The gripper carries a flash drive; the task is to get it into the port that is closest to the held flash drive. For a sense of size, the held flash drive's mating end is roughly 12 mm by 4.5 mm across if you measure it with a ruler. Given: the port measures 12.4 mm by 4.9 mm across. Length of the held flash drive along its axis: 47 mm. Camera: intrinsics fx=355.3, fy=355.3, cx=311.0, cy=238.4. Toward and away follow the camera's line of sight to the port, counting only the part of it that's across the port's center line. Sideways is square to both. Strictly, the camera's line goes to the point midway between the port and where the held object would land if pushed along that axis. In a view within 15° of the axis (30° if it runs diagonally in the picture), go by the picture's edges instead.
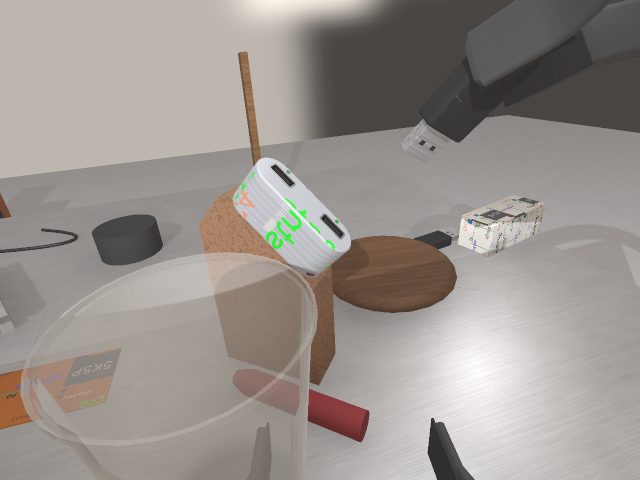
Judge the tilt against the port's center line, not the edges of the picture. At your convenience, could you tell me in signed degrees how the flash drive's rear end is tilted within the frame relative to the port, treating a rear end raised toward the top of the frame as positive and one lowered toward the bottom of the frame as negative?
+4°
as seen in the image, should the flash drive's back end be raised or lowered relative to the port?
it should be lowered.
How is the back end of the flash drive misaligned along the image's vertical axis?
Tilted up
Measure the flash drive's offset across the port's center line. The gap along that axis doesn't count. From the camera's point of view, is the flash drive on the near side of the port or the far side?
The near side.
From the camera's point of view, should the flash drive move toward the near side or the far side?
Toward the far side.
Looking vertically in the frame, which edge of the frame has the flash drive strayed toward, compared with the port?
The bottom edge
